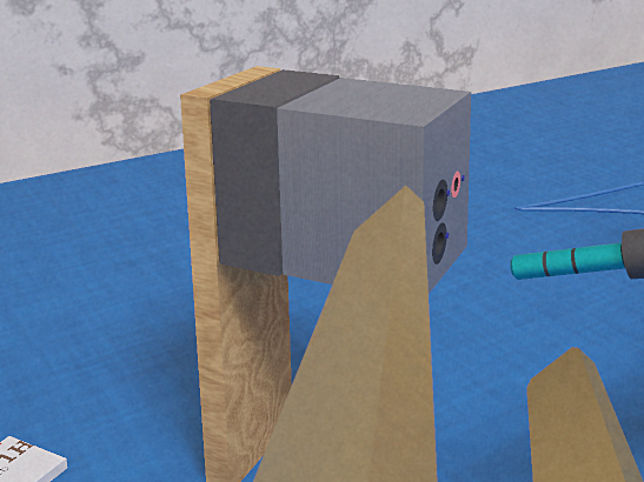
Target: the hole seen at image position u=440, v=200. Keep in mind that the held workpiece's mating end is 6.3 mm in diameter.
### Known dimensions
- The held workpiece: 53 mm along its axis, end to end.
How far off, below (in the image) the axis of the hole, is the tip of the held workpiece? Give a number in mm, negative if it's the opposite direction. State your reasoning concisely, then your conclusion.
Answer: Tip at (513, 267), hole at (440, 200)
Gap along the axis ≈ 30.4 mm
Pushed straight in, it lands at (405, 248)
Its miss has a component of 53.1 px down in the image
Scale that way ≈ 3.52 px/mm
Offset = 53.1 / 3.52 = 15.1 mm
So: 15.1
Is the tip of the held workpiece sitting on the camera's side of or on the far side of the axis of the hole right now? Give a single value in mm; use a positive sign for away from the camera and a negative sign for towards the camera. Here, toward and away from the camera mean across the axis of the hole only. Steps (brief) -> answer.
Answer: Tip at (513, 267), hole at (440, 200)
Gap along the axis ≈ 30.4 mm
Pushed straight in, it lands at (405, 248)
Its miss has a component of 26.6 px towards the camera
Scale that way ≈ 1.15 px/mm
Offset = 26.6 / 1.15 = 23.1 mm
So: -23.1
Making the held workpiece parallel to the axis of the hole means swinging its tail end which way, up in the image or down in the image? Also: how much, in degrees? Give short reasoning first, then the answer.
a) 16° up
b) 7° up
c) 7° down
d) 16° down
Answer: Tip at (513, 267)
30 mm back along its center line: (627, 255)
If it were straight, that would be at (630, 289)
The difference has a component of 33.3 px up in the image
At about 4.1 px/mm, that's 33.3 / 4.1 = 8.1 mm
Its tail end leans asin(8.1 / 30) = 16° that way, so its tip points down in the image
So: d
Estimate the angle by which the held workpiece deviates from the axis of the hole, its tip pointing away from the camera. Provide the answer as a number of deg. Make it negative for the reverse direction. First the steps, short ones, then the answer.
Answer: If it were straight, the held workpiece would be seen about 77° from end-on
It's seen about 70° from end-on
Its tail end leans 77 - 70 = 7° towards the camera, so its tip points away from the camera
So: 7
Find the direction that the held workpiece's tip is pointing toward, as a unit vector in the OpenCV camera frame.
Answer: [-0.90, 0.19, 0.40]
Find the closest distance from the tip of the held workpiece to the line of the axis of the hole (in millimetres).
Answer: 27.6 mm
